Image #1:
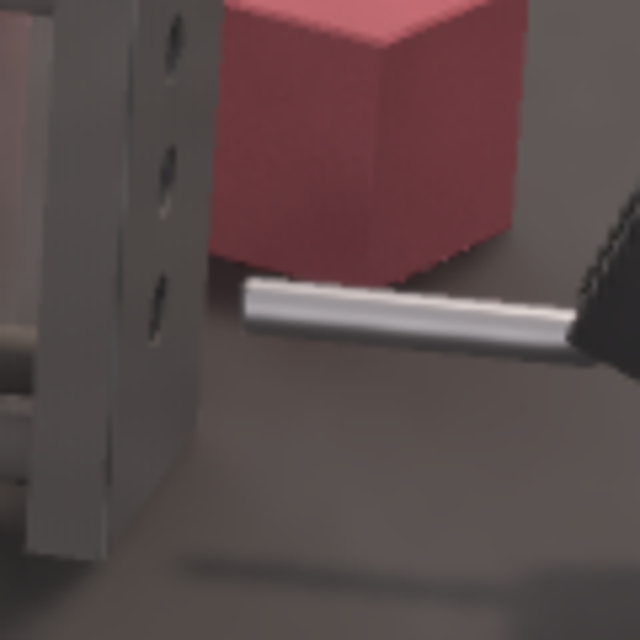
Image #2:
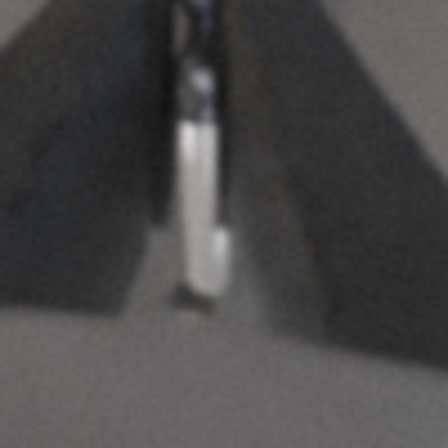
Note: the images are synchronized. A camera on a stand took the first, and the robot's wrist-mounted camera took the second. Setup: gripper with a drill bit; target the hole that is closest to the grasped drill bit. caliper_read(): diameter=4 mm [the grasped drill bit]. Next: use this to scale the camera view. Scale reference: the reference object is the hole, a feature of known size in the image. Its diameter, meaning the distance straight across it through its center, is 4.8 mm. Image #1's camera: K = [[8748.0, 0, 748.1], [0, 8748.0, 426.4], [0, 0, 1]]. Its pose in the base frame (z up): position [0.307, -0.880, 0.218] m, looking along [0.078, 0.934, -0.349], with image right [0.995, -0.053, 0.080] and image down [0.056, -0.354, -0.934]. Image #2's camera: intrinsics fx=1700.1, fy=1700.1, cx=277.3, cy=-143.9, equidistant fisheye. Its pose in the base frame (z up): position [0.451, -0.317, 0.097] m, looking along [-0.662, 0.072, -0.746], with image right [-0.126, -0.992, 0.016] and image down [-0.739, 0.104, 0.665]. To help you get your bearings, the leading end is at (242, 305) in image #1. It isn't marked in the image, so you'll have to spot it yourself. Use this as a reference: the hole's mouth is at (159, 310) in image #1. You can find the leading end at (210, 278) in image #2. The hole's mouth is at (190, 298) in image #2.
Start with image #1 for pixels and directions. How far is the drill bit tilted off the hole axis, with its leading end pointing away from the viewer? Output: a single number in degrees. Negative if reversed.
-6
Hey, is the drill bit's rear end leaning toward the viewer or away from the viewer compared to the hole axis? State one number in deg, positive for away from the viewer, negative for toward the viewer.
6
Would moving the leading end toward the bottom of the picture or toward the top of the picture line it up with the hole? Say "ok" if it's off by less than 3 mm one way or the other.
ok
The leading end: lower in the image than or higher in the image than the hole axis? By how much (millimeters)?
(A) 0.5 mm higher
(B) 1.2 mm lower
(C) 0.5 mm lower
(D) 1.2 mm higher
D
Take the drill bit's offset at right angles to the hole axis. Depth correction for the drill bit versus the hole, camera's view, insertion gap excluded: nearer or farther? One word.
farther
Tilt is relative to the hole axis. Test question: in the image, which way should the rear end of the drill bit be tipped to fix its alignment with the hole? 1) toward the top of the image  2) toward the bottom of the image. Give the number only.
2
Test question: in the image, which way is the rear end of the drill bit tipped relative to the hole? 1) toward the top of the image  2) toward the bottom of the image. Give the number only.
1
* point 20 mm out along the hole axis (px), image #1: (433, 347)
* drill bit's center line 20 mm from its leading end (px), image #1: (522, 333)
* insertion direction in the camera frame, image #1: [-0.98, -0.14, 0.14]
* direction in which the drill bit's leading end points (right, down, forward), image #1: [-0.99, -0.10, 0.04]
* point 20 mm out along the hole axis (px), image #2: (205, 175)
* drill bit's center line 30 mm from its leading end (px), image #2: (199, 70)
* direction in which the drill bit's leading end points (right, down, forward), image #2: [0.00, 0.75, 0.67]
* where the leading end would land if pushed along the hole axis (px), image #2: (205, 314)
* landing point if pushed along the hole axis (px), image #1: (155, 293)
